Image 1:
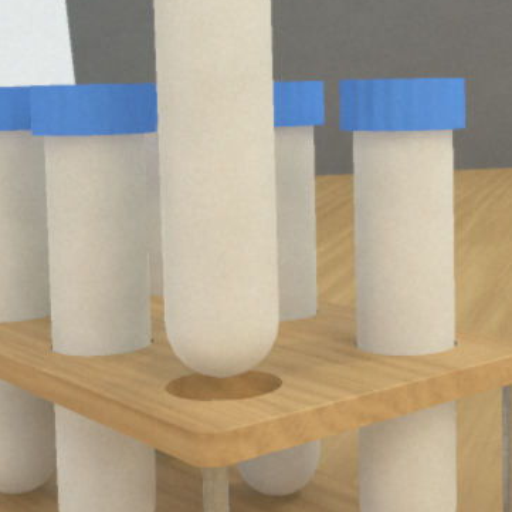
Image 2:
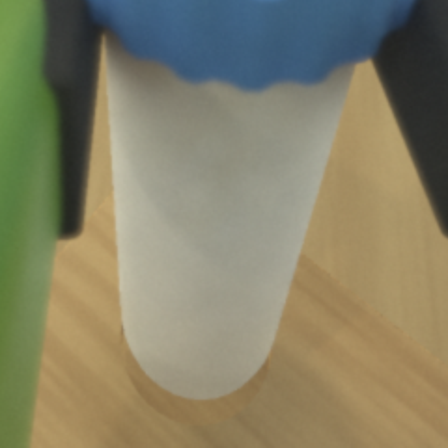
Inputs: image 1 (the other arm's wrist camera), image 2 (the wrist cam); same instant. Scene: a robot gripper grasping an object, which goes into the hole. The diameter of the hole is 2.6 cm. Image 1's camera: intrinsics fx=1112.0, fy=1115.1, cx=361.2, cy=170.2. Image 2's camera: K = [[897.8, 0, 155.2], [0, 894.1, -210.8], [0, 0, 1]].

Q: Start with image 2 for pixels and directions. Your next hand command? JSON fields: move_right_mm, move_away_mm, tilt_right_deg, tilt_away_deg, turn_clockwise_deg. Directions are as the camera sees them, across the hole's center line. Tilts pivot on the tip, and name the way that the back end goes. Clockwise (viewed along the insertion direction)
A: {"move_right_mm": 0.0, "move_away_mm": 0.0, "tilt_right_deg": 0, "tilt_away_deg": 0, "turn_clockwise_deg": 0}
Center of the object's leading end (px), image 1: (224, 374)
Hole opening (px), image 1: (224, 384)
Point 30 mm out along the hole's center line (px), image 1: (220, 250)
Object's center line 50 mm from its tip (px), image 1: (217, 149)
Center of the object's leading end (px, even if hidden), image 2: (196, 330)
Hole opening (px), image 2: (196, 334)
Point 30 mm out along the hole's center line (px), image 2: (202, 268)
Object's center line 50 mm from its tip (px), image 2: (210, 207)
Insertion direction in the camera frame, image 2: [0.00, 0.74, 0.67]
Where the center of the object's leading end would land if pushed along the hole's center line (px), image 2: (196, 334)
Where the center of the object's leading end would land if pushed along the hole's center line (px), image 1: (224, 384)

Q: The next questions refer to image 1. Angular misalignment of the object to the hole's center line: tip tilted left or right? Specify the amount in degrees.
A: 0°
